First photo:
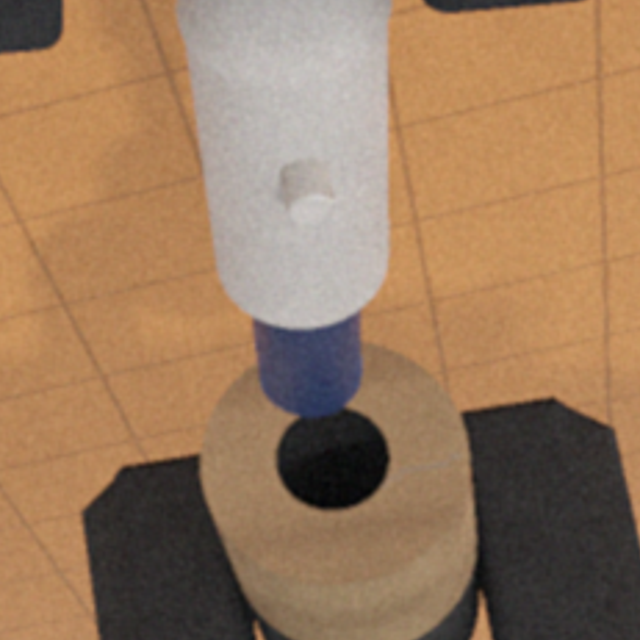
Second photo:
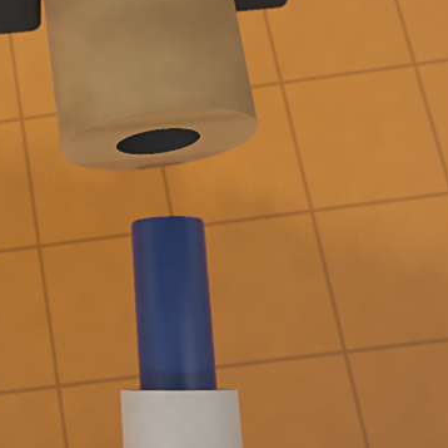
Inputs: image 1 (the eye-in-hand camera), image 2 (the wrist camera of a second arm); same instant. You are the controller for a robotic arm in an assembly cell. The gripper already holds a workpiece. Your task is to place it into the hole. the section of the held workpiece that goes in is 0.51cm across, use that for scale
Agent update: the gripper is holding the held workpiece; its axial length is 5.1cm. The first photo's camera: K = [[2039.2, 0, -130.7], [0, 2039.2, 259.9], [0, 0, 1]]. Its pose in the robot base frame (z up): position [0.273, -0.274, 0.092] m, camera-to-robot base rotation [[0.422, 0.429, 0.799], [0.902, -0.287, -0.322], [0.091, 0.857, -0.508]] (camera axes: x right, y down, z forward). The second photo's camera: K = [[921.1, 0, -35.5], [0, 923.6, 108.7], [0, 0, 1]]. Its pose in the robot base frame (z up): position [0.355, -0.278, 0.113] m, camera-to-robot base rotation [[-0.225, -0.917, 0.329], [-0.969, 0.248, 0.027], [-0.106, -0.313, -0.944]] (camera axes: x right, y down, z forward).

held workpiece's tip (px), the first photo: (310, 374)
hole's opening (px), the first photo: (332, 458)
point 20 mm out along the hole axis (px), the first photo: (291, 287)
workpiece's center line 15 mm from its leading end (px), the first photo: (298, 210)
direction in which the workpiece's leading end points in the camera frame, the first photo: [0.21, 0.52, 0.82]
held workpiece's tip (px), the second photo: (167, 221)
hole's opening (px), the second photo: (158, 141)
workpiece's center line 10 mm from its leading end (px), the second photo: (176, 369)
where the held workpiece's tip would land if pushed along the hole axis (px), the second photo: (156, 152)
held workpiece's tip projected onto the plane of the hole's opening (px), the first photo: (319, 413)

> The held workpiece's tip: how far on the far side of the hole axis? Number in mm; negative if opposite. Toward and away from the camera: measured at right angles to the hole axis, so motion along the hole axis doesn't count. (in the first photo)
3

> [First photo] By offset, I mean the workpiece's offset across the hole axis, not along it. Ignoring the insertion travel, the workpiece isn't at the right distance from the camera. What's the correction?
Bring it closer to the camera.

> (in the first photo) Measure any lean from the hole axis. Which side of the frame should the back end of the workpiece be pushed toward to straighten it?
Left

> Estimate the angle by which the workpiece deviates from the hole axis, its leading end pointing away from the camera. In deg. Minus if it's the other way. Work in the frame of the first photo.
-4

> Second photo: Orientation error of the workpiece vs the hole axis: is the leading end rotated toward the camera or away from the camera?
toward

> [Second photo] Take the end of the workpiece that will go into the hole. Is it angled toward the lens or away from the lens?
Toward the lens

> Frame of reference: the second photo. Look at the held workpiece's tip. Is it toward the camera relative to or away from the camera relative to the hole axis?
away

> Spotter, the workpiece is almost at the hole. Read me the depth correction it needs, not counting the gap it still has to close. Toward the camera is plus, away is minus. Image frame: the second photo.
+3 mm

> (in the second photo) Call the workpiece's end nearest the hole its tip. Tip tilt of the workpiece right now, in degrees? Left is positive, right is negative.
-5°

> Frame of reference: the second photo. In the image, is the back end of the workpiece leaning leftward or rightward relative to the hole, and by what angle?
Leftward, 5°
